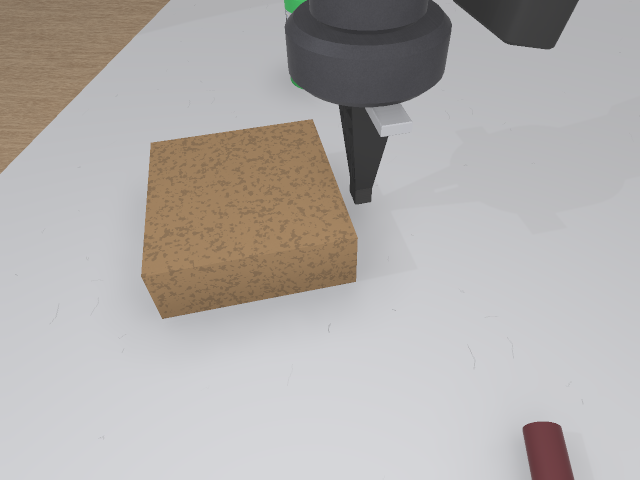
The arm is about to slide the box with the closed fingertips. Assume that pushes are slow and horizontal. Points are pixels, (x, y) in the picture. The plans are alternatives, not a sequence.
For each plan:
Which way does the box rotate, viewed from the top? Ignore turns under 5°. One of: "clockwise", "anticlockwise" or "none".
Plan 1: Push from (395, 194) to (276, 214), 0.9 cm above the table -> none
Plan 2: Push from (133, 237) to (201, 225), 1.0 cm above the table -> none
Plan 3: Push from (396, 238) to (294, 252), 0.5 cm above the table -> clockwise
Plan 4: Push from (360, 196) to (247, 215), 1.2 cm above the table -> none
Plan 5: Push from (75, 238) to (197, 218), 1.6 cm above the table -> none
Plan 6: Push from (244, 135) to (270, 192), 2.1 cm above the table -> clockwise
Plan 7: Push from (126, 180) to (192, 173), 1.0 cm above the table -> clockwise
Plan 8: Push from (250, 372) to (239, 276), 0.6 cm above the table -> none
